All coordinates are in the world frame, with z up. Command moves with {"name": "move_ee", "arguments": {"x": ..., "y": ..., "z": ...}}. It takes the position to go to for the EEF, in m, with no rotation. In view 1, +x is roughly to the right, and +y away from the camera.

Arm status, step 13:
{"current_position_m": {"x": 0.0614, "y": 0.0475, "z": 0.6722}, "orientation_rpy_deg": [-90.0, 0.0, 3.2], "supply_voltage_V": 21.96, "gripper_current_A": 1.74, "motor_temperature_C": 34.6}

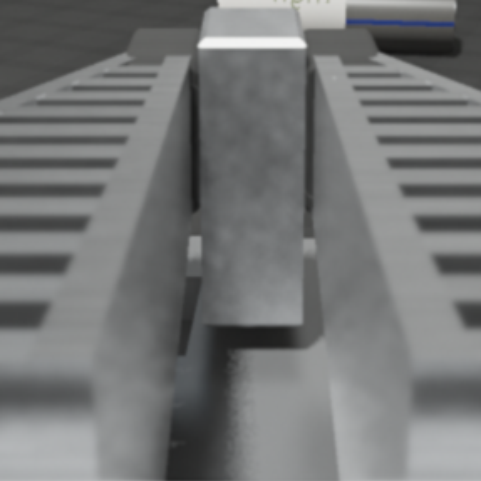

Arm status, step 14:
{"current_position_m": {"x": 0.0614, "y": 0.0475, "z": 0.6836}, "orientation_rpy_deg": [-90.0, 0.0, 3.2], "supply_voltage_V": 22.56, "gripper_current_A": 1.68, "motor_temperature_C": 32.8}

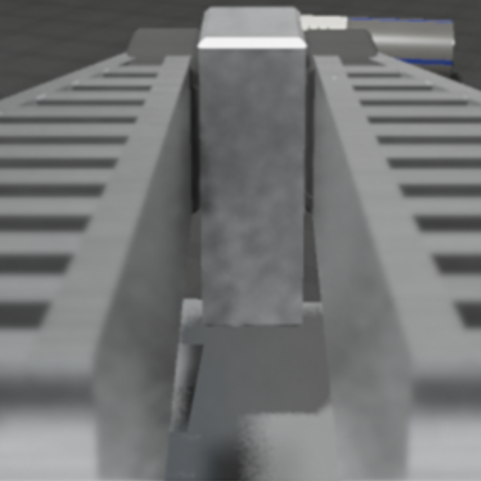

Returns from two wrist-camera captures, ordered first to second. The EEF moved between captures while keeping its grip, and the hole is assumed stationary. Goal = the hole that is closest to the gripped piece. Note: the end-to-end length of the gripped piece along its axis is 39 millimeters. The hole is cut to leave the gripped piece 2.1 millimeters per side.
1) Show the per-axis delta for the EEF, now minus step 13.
{"x": 0.0000, "y": 0.0000, "z": 0.0114}

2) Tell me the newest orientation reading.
[-90.0, 0.0, 3.2]

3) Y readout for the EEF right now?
0.0475

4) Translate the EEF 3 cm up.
{"name": "move_ee", "arguments": {"x": 0.0614, "y": 0.0475, "z": 0.7136}}
